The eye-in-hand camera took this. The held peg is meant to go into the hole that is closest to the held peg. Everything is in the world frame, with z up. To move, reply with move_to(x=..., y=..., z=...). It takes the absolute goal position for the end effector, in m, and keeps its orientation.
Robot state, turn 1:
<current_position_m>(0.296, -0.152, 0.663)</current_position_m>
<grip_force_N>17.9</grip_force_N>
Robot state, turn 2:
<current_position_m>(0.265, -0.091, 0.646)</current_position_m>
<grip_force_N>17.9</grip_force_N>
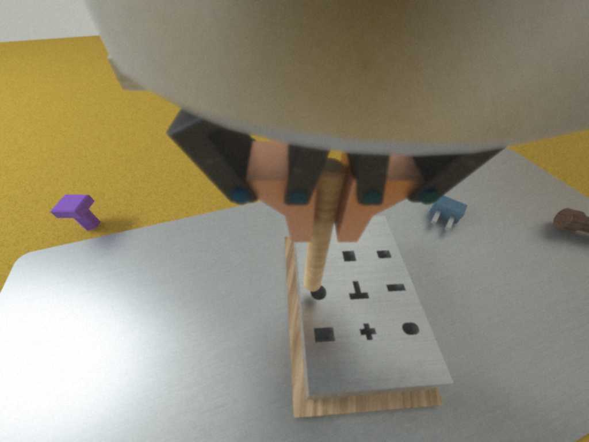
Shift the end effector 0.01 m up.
move_to(x=0.265, y=-0.091, z=0.656)

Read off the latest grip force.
17.9 N
